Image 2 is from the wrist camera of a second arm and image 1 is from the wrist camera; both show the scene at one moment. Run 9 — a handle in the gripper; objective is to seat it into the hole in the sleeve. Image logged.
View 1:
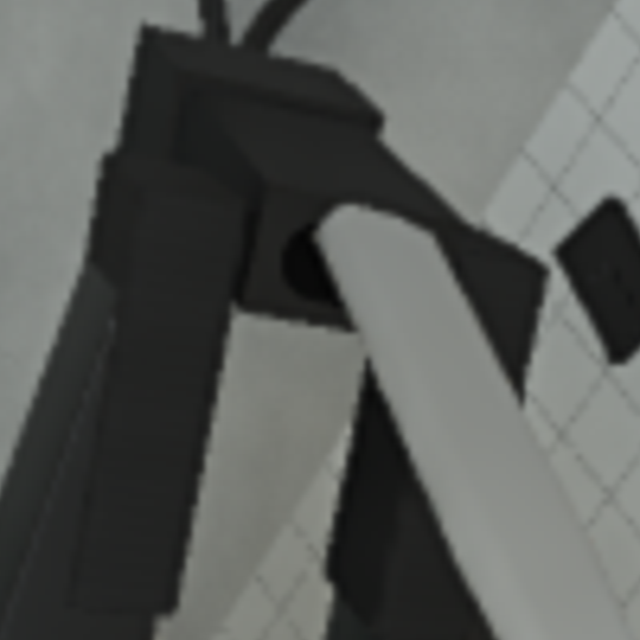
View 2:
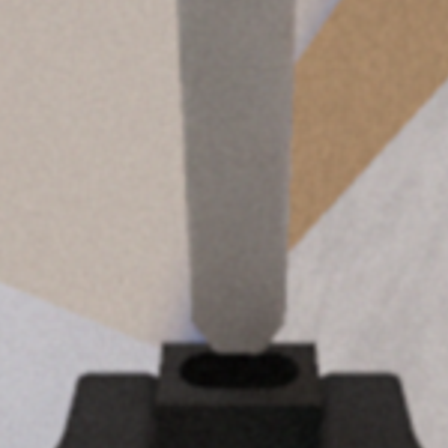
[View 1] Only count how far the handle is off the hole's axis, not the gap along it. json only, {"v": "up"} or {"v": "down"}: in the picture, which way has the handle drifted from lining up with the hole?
{"v": "up"}

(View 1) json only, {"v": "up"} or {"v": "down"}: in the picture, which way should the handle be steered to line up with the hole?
{"v": "down"}

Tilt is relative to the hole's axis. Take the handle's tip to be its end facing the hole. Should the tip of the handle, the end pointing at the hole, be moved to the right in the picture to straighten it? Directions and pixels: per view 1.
No

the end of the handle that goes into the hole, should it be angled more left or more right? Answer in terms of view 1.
left

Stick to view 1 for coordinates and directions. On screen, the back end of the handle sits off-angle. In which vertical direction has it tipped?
Down

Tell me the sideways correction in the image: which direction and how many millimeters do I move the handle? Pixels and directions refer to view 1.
Left, 1.4 mm
